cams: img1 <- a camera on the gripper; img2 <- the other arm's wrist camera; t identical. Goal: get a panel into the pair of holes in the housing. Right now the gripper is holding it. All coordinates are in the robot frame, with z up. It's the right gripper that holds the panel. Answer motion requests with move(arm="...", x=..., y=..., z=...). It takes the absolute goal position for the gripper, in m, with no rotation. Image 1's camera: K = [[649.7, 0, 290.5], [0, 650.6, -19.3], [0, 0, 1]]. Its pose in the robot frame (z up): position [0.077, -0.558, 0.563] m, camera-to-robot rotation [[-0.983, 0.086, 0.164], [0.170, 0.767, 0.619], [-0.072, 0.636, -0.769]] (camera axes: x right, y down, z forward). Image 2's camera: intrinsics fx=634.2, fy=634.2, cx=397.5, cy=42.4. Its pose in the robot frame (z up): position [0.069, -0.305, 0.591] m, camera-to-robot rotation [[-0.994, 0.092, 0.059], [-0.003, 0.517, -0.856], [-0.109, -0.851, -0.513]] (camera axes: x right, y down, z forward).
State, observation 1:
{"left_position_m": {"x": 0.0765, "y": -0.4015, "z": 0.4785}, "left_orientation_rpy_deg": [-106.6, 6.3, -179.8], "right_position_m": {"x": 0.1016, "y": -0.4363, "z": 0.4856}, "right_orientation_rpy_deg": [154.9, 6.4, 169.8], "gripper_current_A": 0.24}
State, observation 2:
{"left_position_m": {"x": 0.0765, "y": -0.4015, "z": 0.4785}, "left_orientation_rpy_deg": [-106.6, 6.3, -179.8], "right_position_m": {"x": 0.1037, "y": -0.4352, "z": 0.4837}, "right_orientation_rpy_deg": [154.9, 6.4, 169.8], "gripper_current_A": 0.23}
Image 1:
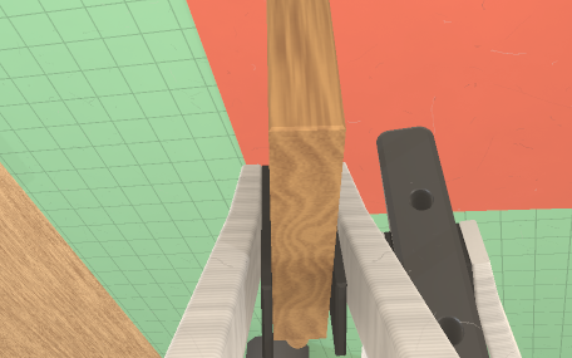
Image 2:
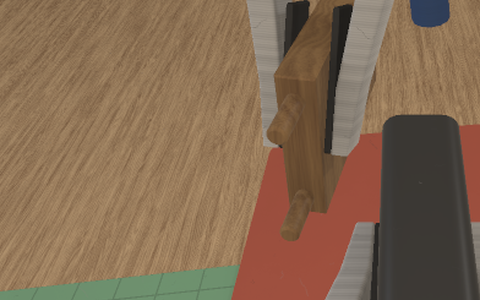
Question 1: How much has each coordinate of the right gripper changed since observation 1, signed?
{"x": 0.0021, "y": 0.0011, "z": -0.0019}

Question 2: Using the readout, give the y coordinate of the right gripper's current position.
-0.4352

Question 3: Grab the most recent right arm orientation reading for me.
[154.9, 6.4, 169.8]

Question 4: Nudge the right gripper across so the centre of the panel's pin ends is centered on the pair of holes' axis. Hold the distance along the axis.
move(arm="right", x=0.0716, y=-0.4353, z=0.4806)
